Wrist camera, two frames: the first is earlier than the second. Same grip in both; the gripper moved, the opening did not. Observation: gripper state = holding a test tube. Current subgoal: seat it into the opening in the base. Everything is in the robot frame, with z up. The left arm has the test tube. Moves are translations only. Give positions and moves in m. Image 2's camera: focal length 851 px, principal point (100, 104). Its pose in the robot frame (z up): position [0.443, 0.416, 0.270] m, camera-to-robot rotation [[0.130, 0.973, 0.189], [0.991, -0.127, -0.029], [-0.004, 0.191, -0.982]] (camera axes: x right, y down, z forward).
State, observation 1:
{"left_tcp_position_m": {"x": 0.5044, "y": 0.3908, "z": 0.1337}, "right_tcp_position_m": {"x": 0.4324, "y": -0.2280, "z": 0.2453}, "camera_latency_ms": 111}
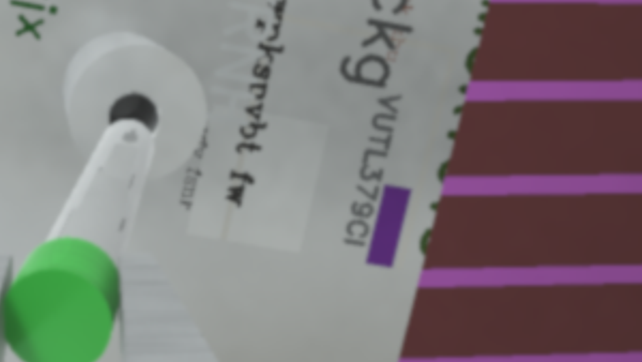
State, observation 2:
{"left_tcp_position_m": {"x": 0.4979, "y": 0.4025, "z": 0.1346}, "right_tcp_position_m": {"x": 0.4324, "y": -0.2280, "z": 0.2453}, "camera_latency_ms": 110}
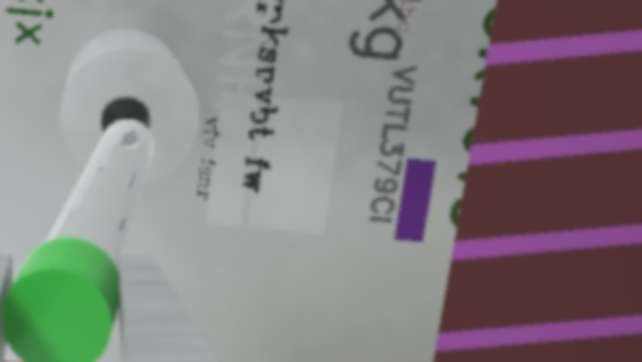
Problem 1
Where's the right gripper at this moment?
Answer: {"x": 0.4324, "y": -0.2280, "z": 0.2453}
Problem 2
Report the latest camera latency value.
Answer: 110 ms
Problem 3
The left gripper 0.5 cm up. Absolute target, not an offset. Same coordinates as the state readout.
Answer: {"x": 0.4979, "y": 0.4025, "z": 0.1396}
